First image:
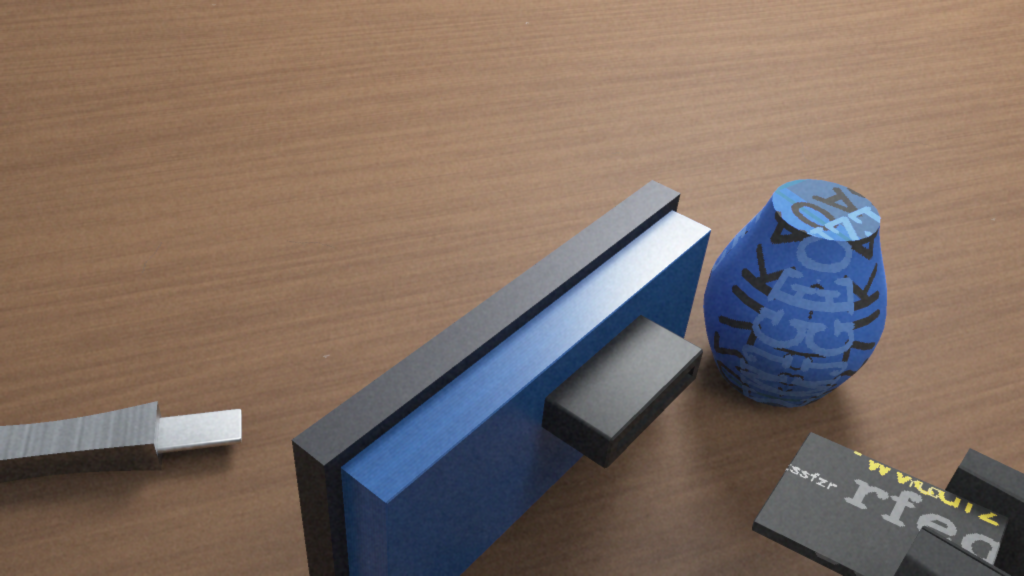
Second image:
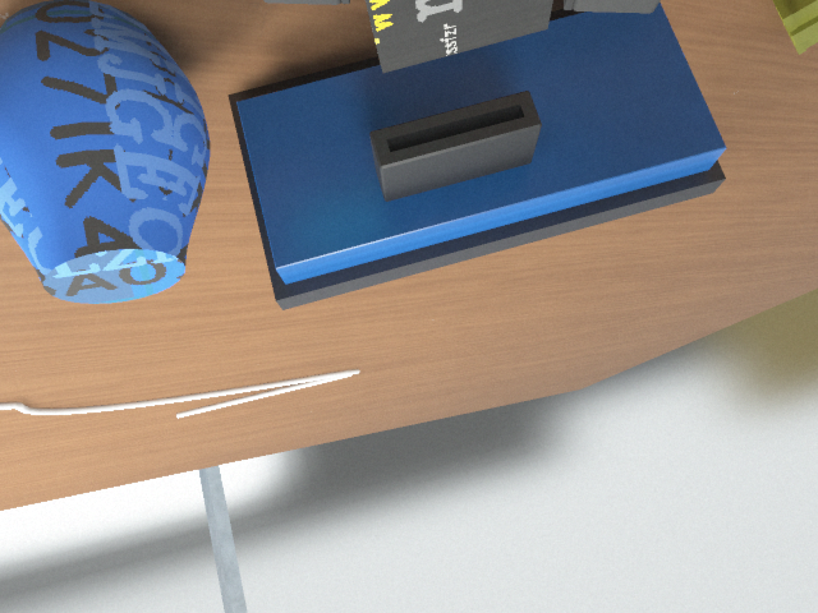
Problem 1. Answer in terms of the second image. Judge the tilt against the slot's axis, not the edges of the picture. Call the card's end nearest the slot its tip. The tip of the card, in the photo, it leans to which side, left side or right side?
right

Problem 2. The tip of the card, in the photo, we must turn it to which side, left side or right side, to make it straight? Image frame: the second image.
left

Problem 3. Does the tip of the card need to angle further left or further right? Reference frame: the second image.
Further left

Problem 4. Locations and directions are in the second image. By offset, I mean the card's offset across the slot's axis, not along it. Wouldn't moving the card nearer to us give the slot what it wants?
No

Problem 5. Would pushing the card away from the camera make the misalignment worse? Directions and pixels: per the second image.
No

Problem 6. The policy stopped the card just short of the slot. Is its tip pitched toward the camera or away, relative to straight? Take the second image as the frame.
Its tip is pitched away from the camera.

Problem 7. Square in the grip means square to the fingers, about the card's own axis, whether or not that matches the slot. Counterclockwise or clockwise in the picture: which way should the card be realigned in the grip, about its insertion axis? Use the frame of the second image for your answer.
clockwise

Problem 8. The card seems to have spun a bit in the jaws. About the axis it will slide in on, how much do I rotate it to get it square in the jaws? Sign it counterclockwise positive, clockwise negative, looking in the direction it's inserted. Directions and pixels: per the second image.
-17°

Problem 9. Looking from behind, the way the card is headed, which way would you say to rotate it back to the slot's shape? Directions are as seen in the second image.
Counterclockwise.

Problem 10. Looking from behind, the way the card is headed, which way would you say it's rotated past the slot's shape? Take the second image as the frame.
Clockwise.
